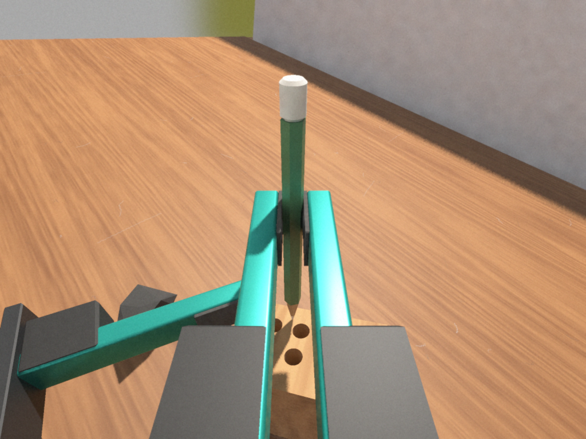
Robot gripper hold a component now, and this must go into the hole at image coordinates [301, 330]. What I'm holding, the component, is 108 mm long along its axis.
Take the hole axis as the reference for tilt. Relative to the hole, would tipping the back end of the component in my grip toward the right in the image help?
No
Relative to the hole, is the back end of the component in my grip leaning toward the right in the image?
Yes
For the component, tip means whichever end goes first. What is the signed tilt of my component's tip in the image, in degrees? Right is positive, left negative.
-3°
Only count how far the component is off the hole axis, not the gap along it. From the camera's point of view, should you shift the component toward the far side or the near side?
The near side
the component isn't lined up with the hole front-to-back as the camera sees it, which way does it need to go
forward, toward the camera
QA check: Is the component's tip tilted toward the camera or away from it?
The tip is tilted 3° away from the camera.
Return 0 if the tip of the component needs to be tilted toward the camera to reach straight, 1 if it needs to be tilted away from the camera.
0
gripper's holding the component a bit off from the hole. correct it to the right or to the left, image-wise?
to the right
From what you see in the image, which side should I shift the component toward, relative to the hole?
The right
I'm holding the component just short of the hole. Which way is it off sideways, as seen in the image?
Left.
